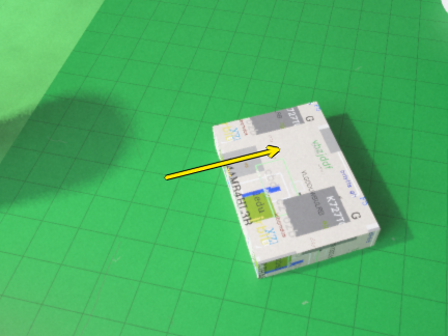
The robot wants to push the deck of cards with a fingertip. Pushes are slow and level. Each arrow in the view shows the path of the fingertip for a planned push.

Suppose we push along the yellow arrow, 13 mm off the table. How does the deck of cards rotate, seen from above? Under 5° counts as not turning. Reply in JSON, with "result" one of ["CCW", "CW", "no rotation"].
{"result": "CW"}
